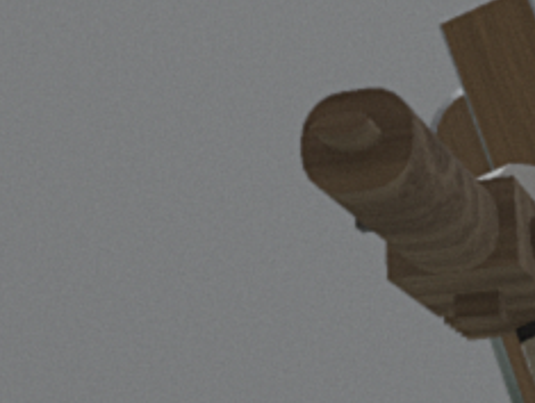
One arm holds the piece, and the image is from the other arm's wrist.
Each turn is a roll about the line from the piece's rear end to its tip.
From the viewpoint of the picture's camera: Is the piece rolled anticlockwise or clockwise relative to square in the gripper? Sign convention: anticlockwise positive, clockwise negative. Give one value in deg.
-17
